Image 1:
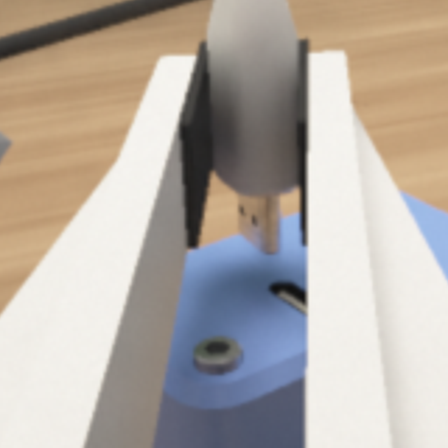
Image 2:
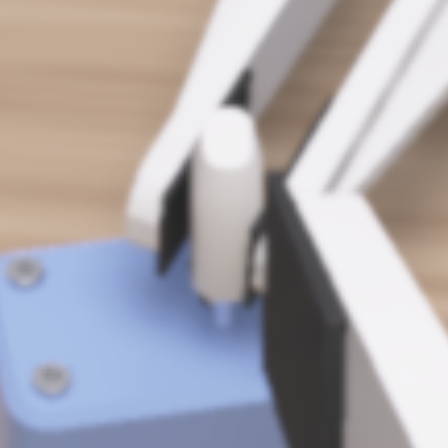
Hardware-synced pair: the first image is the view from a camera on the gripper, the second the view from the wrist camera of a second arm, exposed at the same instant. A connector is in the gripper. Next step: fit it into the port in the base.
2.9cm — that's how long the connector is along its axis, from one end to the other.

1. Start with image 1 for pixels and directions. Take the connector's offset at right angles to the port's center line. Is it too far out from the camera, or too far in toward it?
Too far out from the camera, 5 mm.

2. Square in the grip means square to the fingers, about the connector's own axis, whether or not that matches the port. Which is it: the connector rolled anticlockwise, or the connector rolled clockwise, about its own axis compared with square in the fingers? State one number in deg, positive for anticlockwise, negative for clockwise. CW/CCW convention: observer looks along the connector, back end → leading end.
24
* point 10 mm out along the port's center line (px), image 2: (212,222)

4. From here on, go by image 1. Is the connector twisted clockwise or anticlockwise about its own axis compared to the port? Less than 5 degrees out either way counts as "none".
clockwise
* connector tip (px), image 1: (260,242)
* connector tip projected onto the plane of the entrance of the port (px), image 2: (221,321)
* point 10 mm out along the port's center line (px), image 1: (295,212)
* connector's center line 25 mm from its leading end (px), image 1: (251,16)

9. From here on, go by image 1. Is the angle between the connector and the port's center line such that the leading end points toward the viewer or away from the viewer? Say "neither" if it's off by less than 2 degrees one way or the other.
toward

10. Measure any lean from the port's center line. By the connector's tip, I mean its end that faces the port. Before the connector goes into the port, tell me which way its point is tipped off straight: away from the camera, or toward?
Toward
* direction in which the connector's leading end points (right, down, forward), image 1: [0.03, 0.98, 0.19]
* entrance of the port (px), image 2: (207,280)
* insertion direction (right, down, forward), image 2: [0.02, 0.72, 0.69]

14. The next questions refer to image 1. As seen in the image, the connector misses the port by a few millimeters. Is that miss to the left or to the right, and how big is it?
To the left, 4 mm

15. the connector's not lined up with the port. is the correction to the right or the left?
to the right
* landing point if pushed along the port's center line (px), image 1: (261,275)
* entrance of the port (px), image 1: (298,298)
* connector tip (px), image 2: (223,298)

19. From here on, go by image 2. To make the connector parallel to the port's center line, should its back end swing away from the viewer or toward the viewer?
away

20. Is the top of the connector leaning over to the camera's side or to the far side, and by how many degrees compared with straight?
To the camera's side, 6 degrees.
